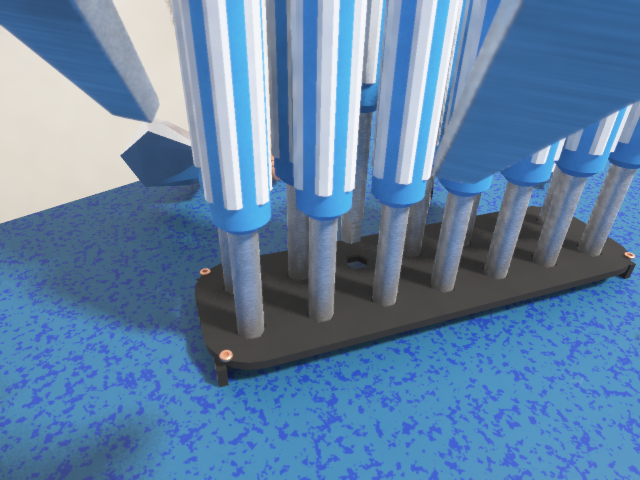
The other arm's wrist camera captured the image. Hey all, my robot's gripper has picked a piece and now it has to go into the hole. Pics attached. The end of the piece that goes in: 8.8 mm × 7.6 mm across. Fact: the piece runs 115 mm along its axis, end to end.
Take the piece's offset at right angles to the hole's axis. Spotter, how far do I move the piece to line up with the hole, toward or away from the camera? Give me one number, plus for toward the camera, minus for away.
-1.6 mm

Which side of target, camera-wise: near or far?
Near.

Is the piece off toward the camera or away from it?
toward

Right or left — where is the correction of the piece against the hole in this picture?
Right

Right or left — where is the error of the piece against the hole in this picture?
Left

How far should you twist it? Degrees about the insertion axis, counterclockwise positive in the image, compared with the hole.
-10

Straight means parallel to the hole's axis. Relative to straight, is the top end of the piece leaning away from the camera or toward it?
It leans 3 degrees away from the camera.

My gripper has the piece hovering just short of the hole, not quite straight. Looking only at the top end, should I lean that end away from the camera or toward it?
Toward the camera.
